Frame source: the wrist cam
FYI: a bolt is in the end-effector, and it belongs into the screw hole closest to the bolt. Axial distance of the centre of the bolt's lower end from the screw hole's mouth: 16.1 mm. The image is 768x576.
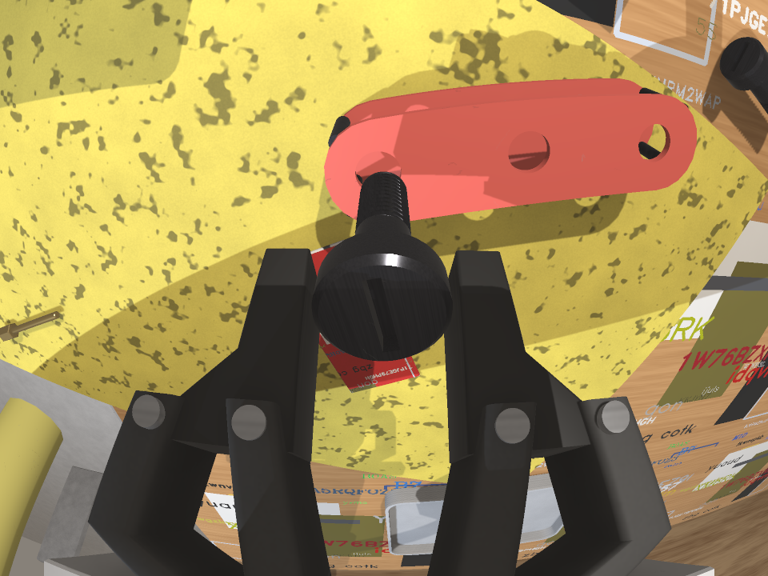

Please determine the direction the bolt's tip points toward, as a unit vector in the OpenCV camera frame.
[0.00, -0.61, 0.79]
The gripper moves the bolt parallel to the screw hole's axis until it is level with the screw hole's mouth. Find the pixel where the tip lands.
(382, 170)
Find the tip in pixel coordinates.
(383, 192)
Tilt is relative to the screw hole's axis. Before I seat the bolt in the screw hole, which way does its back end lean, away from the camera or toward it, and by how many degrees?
Away from the camera, by 2 degrees.
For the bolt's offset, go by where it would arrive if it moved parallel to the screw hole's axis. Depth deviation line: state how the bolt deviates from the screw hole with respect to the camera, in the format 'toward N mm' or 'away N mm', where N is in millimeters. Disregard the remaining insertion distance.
toward 0.8 mm
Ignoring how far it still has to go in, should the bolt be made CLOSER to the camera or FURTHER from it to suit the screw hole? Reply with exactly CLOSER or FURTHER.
FURTHER
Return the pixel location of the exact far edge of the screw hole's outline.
(379, 194)
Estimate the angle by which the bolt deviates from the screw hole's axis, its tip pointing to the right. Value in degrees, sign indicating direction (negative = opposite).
1
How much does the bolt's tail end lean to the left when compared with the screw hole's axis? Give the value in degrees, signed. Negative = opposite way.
1
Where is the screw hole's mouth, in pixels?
(378, 173)
